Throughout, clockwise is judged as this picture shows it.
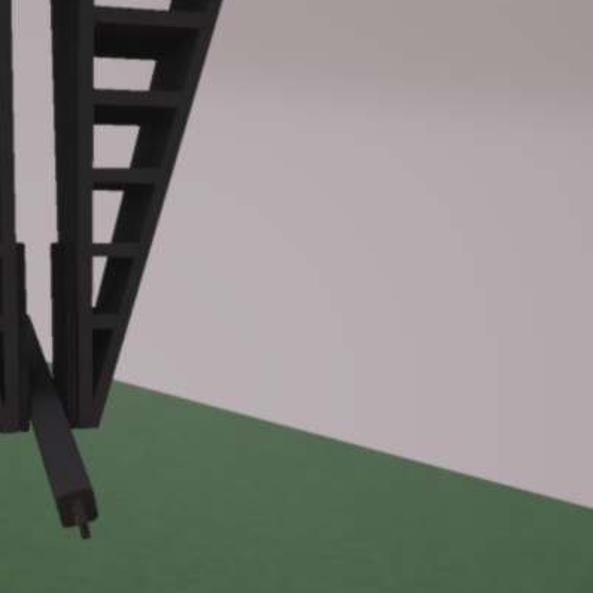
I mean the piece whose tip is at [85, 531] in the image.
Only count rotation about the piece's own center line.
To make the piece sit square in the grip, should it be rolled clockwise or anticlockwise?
clockwise
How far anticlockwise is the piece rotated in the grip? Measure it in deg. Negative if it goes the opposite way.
13
